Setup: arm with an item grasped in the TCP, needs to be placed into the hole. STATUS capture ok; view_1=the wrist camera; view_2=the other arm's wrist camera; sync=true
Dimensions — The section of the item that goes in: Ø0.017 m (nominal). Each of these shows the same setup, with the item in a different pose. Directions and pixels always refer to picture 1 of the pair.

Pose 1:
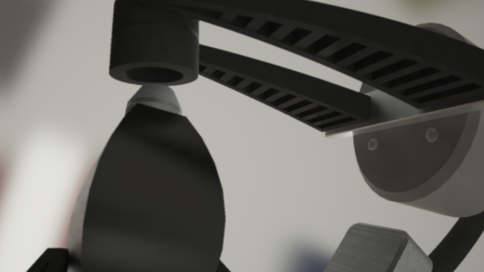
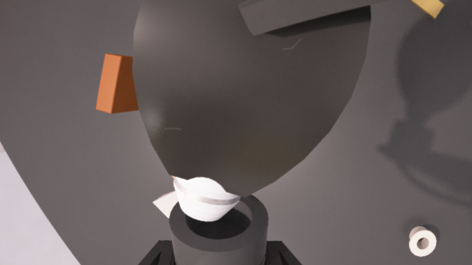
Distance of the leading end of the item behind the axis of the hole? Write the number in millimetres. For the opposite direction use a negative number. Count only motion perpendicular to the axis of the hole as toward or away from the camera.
4.5

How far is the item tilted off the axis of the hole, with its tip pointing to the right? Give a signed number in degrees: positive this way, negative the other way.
6.2

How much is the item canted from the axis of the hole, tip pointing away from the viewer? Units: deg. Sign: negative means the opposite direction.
17.4

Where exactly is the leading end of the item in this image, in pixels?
(157, 92)

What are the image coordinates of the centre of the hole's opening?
(153, 75)

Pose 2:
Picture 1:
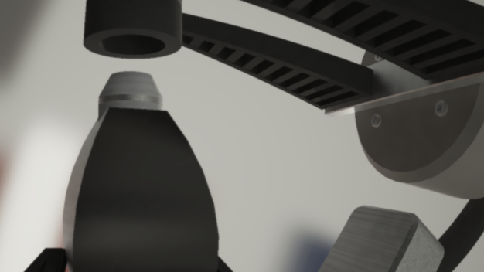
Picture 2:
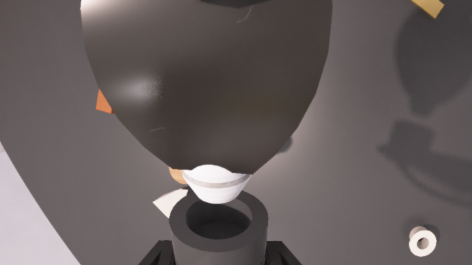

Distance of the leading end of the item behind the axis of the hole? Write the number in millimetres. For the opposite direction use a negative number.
0.0

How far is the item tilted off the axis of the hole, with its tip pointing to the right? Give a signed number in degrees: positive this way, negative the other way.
0.0

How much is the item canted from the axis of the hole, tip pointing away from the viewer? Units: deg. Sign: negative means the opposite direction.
0.0

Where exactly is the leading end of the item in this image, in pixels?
(131, 76)

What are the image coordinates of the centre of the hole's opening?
(132, 45)
